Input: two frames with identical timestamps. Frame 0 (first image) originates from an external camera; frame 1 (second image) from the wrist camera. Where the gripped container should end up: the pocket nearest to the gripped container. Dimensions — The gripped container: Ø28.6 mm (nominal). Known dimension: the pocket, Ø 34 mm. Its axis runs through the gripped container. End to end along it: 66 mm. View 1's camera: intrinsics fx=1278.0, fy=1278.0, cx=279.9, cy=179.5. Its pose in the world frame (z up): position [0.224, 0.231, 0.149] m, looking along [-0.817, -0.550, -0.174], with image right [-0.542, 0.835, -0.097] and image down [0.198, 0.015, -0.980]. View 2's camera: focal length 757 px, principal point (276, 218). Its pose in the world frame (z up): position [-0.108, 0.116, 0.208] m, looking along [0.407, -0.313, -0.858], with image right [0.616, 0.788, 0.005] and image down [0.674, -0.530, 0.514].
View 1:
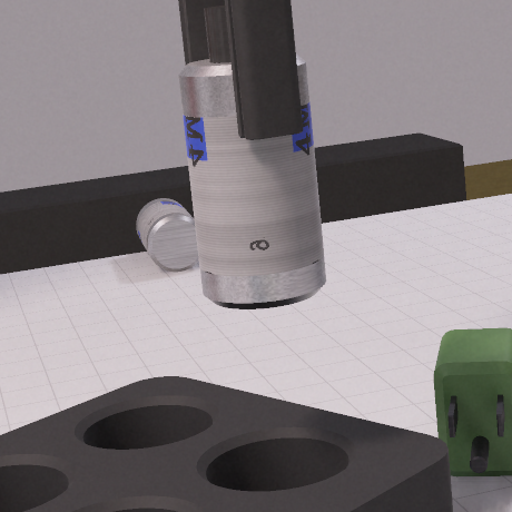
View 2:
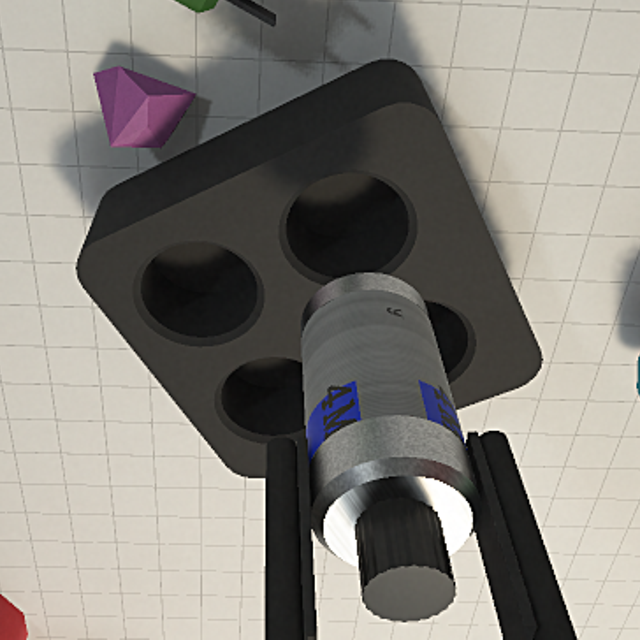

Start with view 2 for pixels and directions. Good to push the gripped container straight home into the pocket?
Yes. It's lined up and straight, so slide it straight in.
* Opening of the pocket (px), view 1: (276, 457)
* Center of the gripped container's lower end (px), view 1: (265, 293)
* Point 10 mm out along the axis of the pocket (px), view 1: (272, 417)
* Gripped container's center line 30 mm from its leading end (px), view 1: (252, 166)
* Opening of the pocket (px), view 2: (348, 231)
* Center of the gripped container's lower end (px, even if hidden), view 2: (363, 319)
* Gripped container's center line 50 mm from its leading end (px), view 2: (393, 504)
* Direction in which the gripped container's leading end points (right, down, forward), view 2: [-0.01, -0.51, 0.86]
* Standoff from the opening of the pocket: 39.7 mm
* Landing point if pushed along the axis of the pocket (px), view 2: (348, 227)
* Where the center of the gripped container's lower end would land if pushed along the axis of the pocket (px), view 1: (282, 456)
